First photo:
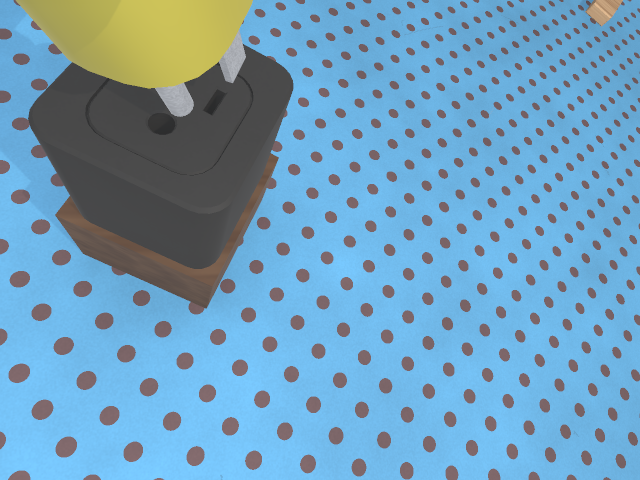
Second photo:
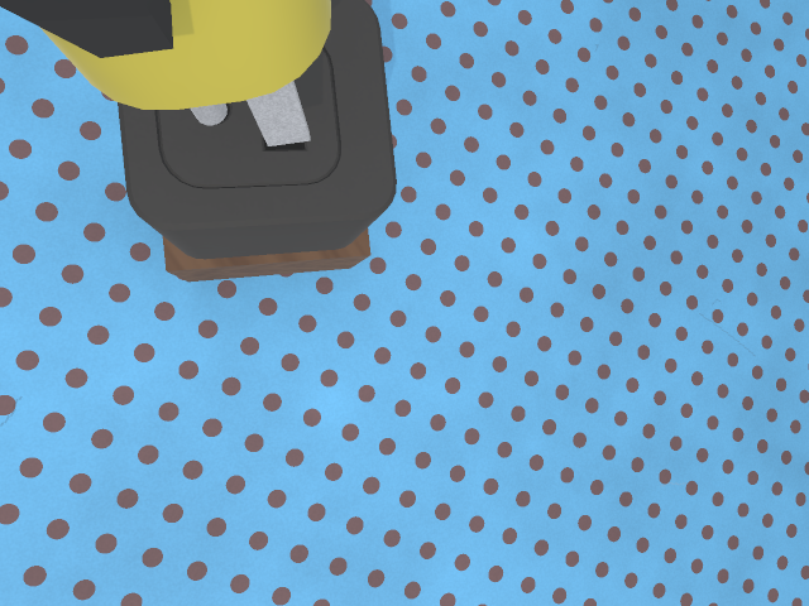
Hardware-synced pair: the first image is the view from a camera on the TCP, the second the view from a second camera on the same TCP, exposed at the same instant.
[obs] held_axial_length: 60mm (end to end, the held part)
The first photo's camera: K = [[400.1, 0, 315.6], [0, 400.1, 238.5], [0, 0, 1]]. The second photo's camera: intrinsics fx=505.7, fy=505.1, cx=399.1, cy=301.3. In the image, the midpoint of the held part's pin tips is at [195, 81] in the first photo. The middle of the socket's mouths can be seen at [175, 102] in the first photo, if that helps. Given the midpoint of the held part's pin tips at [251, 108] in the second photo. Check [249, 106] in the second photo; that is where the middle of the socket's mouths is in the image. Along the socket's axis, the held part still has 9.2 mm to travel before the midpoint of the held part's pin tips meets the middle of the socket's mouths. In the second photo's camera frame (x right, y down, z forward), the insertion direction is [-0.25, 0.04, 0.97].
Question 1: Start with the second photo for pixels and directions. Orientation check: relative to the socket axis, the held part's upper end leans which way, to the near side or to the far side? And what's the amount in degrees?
far side, 13°
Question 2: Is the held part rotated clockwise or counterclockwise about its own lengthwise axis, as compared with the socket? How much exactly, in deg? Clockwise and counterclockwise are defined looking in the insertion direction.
counterclockwise, 1°
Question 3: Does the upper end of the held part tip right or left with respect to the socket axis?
left
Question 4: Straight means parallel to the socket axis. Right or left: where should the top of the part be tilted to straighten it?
right
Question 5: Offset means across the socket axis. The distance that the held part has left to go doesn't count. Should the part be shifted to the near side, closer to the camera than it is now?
No
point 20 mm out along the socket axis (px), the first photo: [173, 25]
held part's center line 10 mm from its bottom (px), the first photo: [177, 44]
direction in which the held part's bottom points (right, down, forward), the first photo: [0.00, 0.24, 0.97]
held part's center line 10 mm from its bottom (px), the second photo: [229, 62]
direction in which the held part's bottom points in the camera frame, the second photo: [0.00, 0.24, 0.97]
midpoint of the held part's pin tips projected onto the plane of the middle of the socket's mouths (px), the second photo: [253, 130]
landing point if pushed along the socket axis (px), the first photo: [194, 111]
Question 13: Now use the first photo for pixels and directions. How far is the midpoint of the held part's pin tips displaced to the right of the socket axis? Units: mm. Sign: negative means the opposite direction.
3.7
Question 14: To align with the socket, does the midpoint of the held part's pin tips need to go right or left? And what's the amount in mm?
left, 3.7 mm
